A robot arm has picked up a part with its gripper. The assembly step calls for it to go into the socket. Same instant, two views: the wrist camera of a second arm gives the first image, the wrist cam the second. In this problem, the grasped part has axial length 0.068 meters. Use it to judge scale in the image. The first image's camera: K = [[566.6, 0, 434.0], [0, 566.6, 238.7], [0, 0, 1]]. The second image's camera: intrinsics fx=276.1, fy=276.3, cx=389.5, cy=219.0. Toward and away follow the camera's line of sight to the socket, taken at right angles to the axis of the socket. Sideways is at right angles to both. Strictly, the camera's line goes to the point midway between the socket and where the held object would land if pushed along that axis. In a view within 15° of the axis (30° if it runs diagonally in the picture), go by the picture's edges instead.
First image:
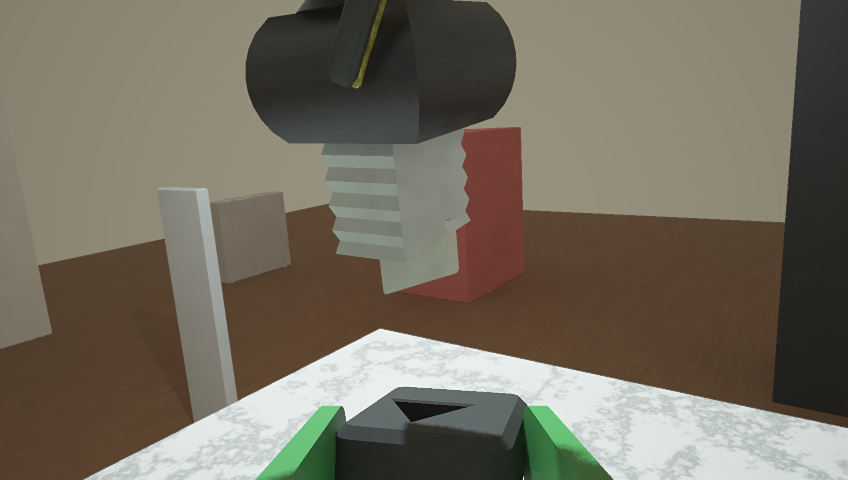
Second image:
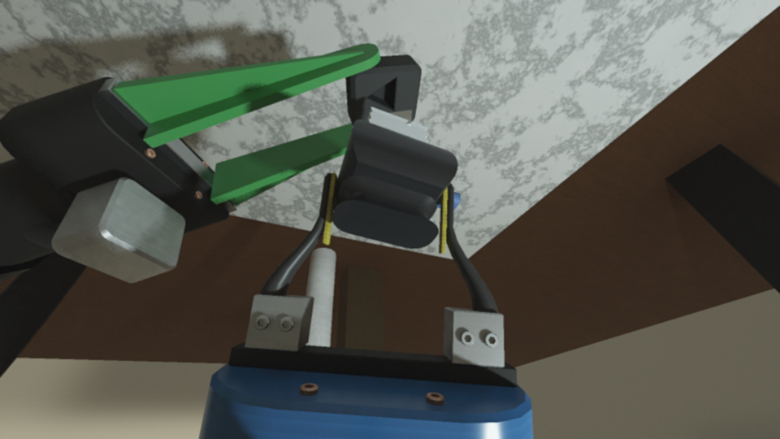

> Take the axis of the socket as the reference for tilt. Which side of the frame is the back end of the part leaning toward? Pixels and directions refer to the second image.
Left

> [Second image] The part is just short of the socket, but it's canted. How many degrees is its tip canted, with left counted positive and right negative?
-18°

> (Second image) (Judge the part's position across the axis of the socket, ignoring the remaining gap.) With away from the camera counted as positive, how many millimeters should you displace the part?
5 mm

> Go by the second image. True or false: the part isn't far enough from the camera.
True

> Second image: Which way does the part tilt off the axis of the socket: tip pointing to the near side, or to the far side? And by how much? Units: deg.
far side, 12°

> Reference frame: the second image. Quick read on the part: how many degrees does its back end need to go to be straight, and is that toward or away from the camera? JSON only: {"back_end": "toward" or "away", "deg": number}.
{"back_end": "away", "deg": 12}

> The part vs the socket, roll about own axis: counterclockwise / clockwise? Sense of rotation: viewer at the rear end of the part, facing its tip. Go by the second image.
clockwise

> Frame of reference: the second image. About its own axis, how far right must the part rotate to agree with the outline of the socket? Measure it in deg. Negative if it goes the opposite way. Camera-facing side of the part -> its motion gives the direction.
-16
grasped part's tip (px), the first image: (411, 276)
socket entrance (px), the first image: (426, 407)
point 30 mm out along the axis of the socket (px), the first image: (427, 277)
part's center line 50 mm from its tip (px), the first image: (386, 43)
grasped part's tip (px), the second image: (394, 121)
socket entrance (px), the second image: (386, 96)
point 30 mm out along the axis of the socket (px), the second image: (403, 124)
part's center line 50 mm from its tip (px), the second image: (388, 191)
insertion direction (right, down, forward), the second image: [-0.31, -0.75, 0.58]
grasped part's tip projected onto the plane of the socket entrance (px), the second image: (377, 92)
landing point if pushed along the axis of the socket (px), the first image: (409, 412)

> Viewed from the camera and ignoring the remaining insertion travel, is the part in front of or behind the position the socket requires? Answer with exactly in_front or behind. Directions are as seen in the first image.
in_front

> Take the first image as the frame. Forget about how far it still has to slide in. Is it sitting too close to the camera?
Yes

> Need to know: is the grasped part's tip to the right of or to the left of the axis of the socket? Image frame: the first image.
left

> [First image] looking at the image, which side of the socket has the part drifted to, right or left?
left
